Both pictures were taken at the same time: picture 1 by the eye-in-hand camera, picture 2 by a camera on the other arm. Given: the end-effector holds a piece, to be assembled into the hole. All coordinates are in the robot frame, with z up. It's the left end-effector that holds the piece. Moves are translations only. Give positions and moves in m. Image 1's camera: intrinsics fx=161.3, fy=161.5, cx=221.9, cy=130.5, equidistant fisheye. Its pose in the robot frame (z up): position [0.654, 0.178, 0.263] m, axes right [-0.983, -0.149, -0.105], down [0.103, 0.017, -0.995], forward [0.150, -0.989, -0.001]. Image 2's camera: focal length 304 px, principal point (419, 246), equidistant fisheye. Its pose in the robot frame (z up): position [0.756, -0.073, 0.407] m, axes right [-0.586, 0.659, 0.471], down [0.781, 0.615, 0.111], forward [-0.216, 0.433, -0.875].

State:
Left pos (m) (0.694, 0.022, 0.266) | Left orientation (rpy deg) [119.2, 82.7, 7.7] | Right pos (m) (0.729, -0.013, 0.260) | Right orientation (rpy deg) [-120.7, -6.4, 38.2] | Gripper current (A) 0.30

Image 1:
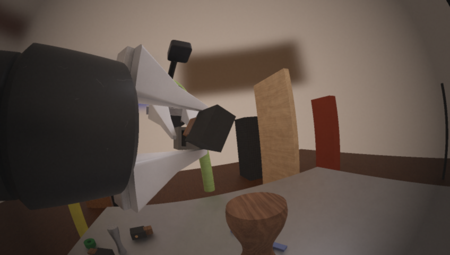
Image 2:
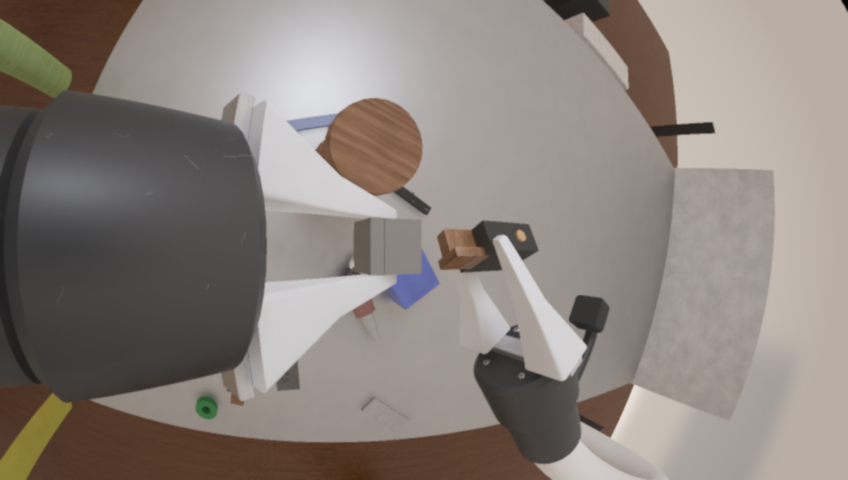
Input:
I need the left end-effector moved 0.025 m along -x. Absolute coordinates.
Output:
(0.669, 0.022, 0.266)

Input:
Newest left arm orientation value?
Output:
[119.2, 82.7, 7.7]
